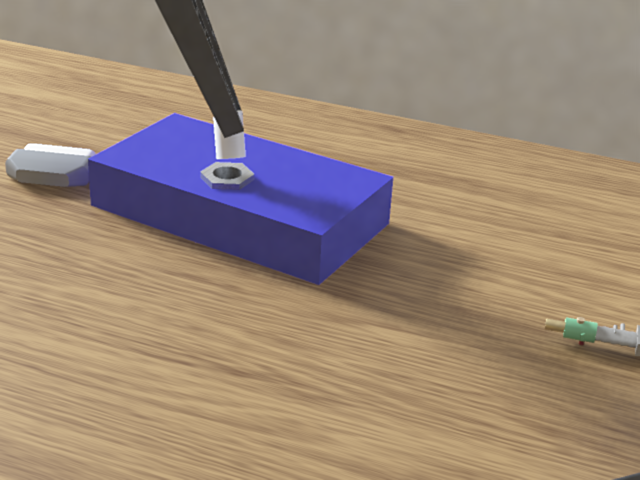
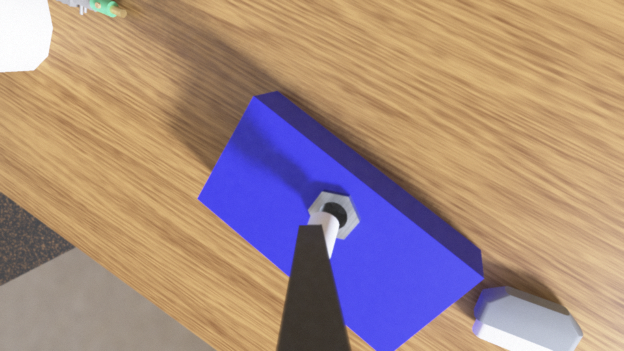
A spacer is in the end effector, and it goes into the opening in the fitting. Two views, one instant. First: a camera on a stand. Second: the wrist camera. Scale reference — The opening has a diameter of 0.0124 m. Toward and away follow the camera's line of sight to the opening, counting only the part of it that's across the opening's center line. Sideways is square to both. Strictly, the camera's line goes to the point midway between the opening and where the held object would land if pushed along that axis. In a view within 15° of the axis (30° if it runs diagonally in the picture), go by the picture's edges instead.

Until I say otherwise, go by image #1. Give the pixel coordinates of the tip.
[231, 157]
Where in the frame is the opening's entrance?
[227, 172]
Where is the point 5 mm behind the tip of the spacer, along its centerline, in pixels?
[230, 145]
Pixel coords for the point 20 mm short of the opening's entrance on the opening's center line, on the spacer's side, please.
[227, 129]
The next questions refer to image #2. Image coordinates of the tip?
[324, 222]
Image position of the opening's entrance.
[333, 215]
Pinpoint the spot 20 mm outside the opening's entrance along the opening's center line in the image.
[316, 237]
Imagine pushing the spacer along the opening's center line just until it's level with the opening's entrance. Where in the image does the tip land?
[329, 215]
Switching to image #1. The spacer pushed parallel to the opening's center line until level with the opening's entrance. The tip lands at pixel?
[231, 172]
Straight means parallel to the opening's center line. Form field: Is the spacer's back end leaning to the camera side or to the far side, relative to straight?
The back end leans 21° to the far side.
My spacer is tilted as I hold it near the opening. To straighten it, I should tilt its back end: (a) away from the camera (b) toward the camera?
b
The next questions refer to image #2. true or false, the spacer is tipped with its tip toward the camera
true
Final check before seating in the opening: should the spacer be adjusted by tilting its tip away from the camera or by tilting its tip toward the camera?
It should be adjusted by tilting its tip 16° away from the camera.
